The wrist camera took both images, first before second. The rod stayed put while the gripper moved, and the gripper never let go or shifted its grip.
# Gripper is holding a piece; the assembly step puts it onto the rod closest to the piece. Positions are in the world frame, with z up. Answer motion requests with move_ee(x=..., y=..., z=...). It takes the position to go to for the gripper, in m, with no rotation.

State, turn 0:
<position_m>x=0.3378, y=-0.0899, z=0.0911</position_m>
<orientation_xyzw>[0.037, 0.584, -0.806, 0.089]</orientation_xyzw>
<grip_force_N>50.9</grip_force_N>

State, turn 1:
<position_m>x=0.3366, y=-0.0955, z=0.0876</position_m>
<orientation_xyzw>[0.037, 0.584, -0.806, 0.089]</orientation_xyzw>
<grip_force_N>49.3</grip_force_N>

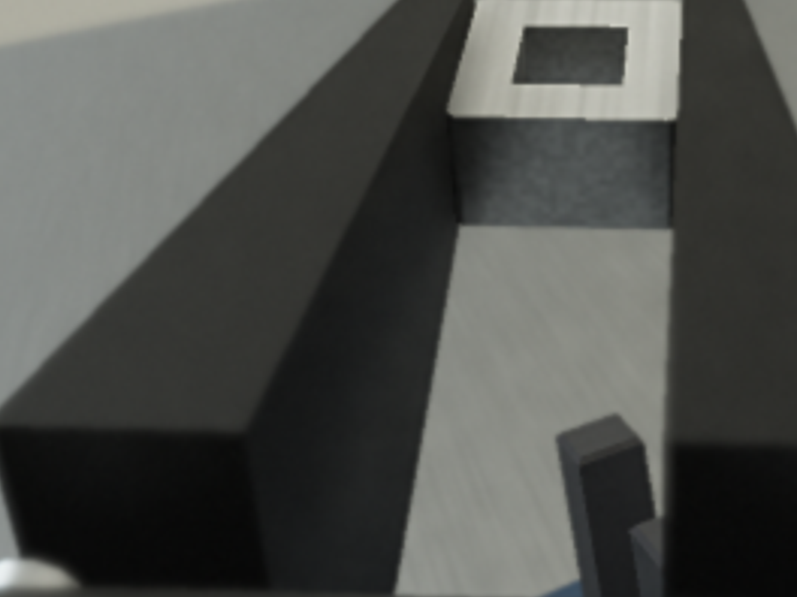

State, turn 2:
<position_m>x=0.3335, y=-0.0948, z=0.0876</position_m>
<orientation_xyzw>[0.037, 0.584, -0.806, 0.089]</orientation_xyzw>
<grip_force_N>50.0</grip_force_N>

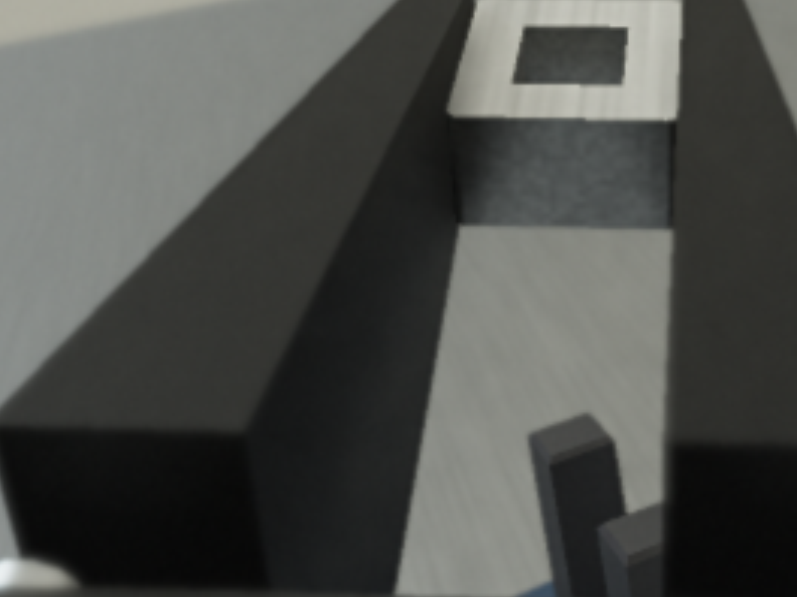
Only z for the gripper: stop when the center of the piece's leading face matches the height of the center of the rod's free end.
move_ee(x=0.3335, y=-0.0948, z=0.0538)
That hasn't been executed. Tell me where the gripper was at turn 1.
x=0.3366, y=-0.0955, z=0.0876
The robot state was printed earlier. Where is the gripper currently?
x=0.3335, y=-0.0948, z=0.0876
